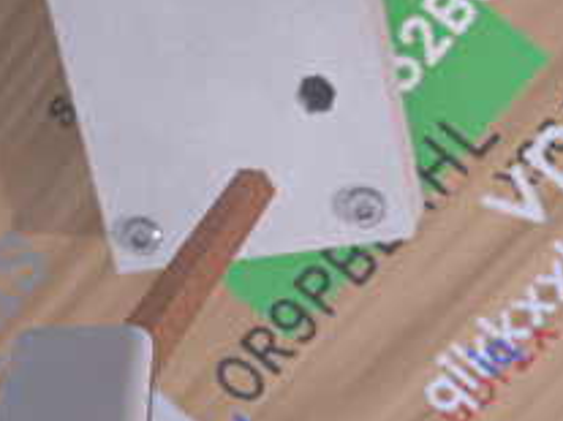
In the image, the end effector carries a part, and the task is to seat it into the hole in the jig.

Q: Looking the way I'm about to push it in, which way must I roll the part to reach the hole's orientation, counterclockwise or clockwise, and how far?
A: Counterclockwise, 11°.
